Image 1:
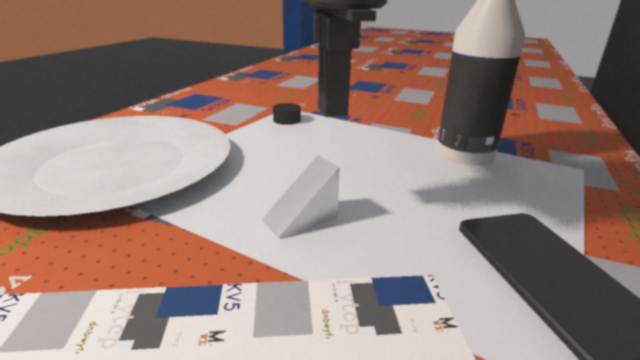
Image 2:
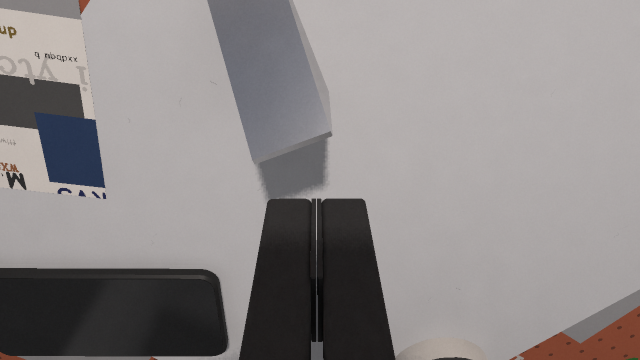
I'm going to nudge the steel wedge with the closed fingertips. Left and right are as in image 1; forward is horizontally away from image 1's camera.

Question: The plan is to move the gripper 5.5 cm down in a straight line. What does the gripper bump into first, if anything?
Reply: The steel wedge
